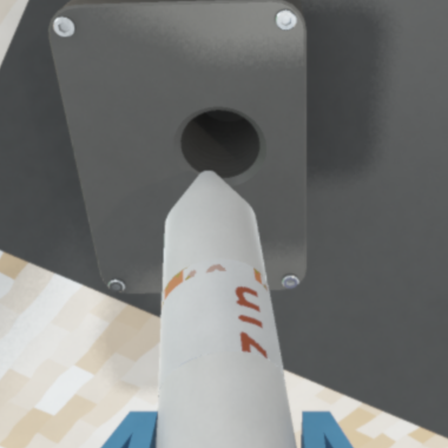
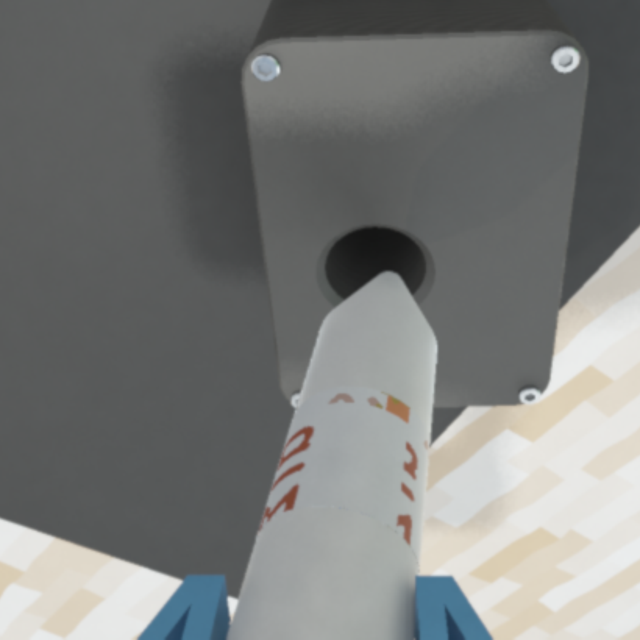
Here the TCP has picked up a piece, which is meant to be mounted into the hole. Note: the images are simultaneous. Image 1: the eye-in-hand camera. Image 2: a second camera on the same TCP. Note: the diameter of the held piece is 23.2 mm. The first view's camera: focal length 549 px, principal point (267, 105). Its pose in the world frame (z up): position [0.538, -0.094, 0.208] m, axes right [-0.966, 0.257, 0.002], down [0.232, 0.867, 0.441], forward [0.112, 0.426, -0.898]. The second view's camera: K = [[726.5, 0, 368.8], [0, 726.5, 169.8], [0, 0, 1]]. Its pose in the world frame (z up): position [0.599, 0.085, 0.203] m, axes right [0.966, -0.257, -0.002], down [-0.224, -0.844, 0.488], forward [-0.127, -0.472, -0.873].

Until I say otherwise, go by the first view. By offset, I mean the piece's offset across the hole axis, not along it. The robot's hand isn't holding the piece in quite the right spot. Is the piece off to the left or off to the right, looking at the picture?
It's off to the left.
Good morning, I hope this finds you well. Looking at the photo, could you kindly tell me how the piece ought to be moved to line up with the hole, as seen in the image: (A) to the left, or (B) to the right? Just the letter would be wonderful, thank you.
B
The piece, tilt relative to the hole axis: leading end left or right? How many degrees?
Left, 8 degrees
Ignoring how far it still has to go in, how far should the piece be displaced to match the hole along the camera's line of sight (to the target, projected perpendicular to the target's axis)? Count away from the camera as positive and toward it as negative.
-5 mm
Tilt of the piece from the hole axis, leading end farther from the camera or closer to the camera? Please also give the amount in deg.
Closer, 1 degree
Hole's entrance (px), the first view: (219, 148)
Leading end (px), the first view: (207, 179)
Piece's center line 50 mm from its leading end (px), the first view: (217, 319)
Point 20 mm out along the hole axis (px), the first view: (214, 186)
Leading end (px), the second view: (389, 282)
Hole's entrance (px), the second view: (375, 274)
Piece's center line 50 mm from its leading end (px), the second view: (354, 466)
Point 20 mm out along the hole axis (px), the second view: (376, 332)
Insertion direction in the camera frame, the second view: [0.00, -0.49, 0.87]
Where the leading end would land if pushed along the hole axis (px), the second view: (388, 257)
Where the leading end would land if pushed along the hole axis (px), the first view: (210, 161)
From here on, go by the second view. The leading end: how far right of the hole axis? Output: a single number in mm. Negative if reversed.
3
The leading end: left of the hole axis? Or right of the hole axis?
Right
